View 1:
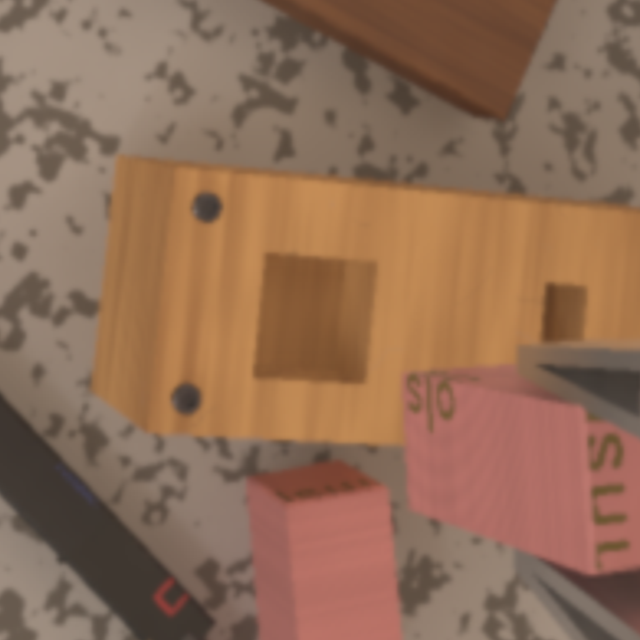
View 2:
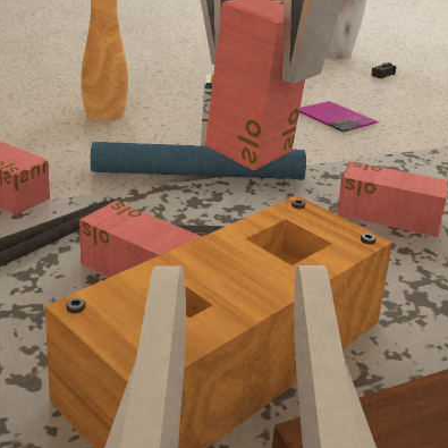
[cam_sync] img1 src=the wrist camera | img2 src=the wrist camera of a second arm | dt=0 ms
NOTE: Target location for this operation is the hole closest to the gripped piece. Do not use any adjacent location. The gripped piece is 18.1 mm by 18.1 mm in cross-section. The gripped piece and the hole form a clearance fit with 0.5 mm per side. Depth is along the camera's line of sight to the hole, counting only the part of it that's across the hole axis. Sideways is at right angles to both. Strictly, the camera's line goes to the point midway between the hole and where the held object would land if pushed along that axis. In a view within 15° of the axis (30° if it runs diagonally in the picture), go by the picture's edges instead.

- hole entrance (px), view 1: [316, 319]
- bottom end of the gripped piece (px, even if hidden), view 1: [461, 434]
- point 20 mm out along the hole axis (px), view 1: [372, 341]
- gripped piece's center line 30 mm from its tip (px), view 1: [588, 466]
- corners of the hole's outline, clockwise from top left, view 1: [265, 252], [378, 261], [366, 384], [252, 378]
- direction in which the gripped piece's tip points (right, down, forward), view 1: [-0.31, 0.13, 0.94]
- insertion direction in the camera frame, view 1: [-0.29, 0.03, 0.96]
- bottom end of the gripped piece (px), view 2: [248, 149]
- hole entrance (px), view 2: [288, 241]
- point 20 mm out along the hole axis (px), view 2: [295, 182]
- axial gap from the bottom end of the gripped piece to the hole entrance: 30 mm
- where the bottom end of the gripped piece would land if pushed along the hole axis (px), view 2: [241, 237]
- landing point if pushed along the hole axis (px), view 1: [368, 390]
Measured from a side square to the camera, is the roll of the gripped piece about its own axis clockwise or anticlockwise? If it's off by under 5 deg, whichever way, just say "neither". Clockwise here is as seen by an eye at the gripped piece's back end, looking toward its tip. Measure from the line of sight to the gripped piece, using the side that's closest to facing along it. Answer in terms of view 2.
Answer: clockwise
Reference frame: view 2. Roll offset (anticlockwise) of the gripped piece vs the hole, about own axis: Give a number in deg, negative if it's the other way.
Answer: 6.7
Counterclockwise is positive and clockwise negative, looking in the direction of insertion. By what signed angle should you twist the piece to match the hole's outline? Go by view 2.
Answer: -6.7°
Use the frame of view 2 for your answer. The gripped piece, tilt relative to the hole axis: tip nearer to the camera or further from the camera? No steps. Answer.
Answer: further
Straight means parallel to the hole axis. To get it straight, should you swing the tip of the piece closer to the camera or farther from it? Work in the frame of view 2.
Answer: closer
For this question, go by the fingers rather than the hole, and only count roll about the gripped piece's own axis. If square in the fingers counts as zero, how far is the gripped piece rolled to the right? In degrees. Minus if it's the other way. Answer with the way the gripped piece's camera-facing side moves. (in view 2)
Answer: -0.1
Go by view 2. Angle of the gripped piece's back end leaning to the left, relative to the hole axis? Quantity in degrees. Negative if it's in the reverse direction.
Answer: -3.9
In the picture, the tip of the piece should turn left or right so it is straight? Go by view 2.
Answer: right
